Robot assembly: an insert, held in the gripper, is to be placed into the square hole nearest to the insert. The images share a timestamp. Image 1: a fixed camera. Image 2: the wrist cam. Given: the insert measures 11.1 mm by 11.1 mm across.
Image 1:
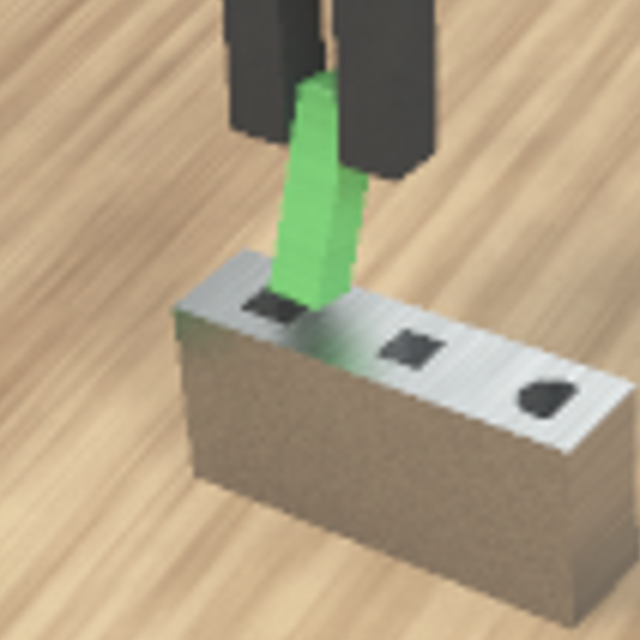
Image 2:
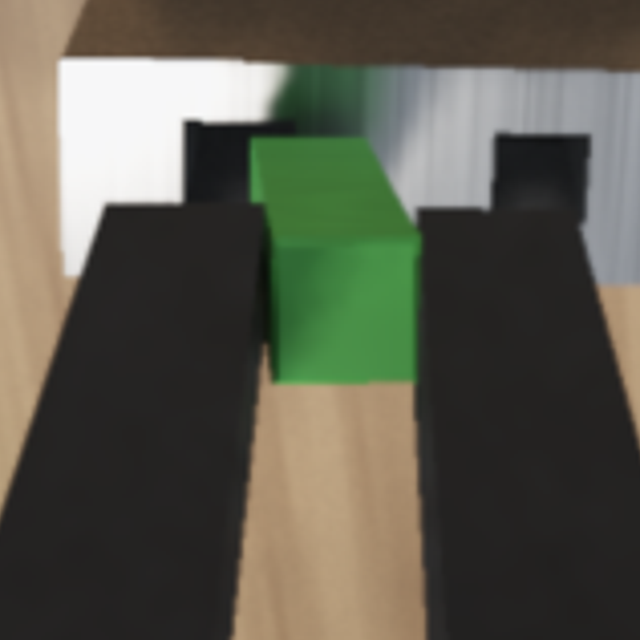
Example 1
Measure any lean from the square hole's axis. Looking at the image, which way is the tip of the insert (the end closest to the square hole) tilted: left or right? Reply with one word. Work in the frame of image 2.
left
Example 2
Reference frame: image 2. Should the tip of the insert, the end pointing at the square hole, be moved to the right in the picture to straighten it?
Yes
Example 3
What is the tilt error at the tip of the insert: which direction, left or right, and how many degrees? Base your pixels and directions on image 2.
Left, 3.9°
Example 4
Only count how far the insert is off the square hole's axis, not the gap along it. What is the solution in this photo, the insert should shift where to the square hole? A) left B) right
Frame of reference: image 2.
A
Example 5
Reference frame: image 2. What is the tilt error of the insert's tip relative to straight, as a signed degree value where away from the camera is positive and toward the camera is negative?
+14.0°
